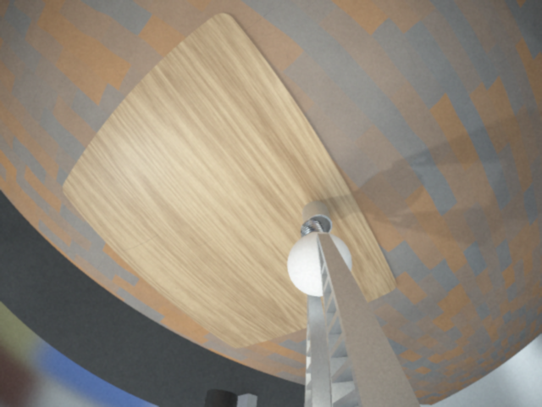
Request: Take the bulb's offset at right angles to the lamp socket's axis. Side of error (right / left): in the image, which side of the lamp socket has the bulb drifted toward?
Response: Left

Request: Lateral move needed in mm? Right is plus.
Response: 4.9 mm

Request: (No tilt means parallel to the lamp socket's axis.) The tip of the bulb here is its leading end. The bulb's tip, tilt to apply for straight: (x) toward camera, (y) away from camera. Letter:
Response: x
